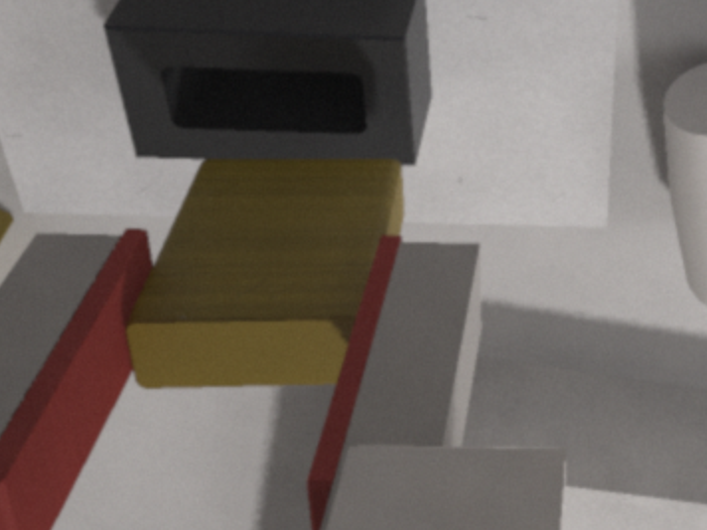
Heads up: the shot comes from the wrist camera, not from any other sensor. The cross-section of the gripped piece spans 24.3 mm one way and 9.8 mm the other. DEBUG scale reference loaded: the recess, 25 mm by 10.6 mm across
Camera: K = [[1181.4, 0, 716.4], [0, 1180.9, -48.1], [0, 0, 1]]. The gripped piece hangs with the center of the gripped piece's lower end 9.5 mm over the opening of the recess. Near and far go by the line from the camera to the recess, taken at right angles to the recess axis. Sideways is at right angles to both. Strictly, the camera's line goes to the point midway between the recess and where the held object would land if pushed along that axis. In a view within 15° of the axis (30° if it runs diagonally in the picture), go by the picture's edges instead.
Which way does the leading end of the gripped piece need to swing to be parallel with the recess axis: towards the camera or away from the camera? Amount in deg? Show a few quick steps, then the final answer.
If it were straight, the gripped piece would be seen about 47° from end-on
It's seen about 40° from end-on
Its rear end leans 47 - 40 = 7° towards the camera, so its leading end points away from the camera
Answer: Towards, 7°
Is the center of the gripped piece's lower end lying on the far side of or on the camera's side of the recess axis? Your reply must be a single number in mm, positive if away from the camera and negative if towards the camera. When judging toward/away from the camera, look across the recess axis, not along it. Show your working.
Leading end at [304, 189], recess at [266, 101]
Gap along the axis ≈ 9.5 mm
Pushed straight in, it lands at [322, 137]
Its miss has a component of 18.9 px away from the camera
Scale that way ≈ 5.66 px/mm
Offset = 18.9 / 5.66 = 3.3 mm
Answer: +3.3
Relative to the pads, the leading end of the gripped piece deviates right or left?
Left
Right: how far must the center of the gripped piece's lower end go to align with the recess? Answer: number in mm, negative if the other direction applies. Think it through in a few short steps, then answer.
Leading end at [304, 189], recess at [266, 101]
Gap along the axis ≈ 9.5 mm
Pushed straight in, it lands at [322, 137]
Its miss has a component of 65.5 px right
Scale that way ≈ 7.97 px/mm
Offset = 65.5 / 7.97 = 8.2 mm
Answer: -8.2
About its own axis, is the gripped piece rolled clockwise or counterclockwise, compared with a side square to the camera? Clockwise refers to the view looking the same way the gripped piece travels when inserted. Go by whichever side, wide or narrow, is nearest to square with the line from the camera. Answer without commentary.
Counterclockwise
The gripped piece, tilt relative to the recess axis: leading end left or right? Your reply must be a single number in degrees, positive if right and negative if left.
0
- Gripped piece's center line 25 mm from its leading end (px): [256, 336]
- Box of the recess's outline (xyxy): [158, 65, 368, 134]
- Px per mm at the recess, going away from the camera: 5.8
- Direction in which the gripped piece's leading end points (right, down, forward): [-0.10, -0.45, 0.88]
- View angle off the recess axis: 44°
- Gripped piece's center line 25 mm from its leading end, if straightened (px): [248, 355]
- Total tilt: 7°
